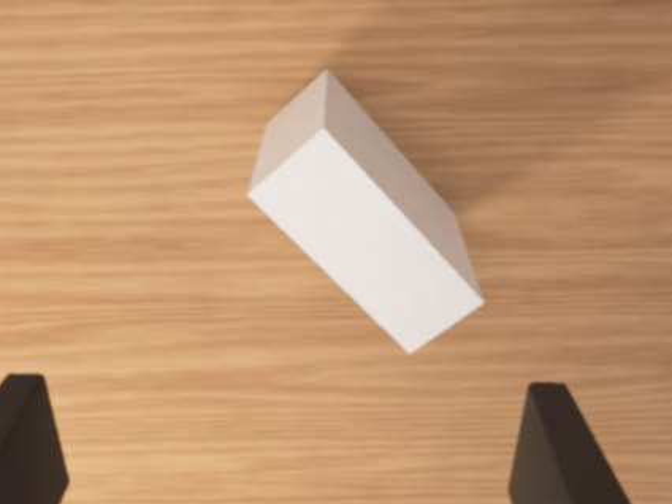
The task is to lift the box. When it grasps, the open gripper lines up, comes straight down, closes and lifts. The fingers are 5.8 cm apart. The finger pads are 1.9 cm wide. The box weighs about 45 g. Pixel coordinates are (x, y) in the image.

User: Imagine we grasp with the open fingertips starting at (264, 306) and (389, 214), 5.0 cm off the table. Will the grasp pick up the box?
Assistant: No.
